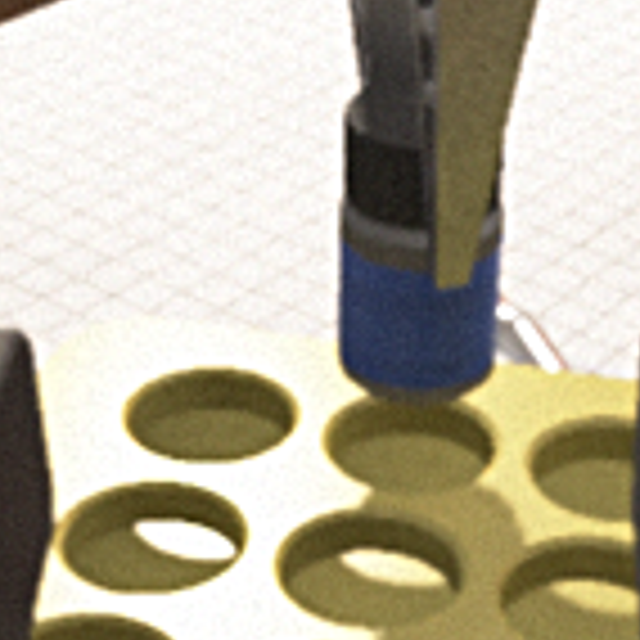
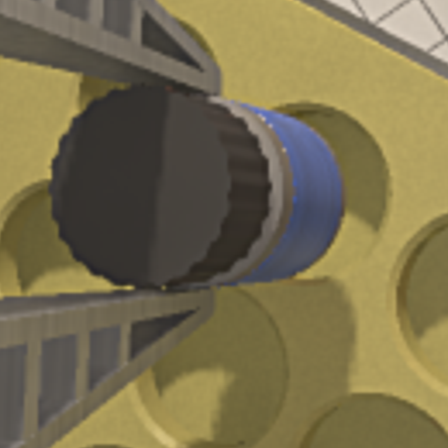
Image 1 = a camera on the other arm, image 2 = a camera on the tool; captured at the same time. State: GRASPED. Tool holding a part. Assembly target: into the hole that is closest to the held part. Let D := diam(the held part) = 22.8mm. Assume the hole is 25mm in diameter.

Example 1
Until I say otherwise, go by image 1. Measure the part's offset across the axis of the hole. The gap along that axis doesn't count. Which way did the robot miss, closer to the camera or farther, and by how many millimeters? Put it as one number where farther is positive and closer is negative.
-0.9 mm
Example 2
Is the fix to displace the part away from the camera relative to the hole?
Yes
